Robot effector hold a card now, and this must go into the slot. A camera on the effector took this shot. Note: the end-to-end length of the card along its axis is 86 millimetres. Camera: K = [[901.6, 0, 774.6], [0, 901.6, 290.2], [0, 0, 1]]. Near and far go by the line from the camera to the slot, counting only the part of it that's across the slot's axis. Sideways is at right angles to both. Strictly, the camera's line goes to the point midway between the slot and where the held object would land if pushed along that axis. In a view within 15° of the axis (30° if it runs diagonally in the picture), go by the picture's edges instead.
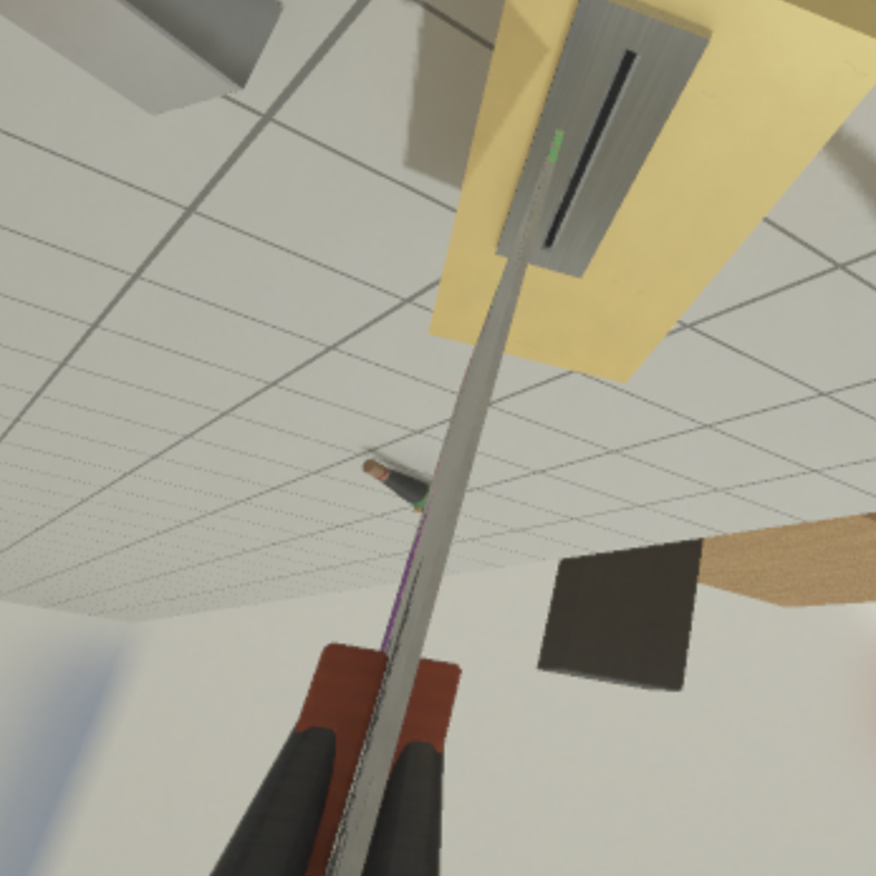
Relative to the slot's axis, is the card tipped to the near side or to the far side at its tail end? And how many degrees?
17° to the near side
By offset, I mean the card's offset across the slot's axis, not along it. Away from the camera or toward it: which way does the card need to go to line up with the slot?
toward
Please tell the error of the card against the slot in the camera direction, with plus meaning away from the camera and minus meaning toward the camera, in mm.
+6 mm
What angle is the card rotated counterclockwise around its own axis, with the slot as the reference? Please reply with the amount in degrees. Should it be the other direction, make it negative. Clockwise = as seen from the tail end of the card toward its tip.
-1
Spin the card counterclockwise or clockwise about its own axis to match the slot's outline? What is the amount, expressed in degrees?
1° counterclockwise
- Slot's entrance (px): (581, 168)
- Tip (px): (507, 269)
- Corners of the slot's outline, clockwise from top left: (624, 56), (635, 60), (551, 248), (543, 245)
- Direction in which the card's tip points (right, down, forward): [0.00, -0.72, 0.70]
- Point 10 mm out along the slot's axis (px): (567, 224)
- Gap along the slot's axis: 16 mm
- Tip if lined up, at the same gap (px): (558, 262)
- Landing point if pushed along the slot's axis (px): (533, 177)
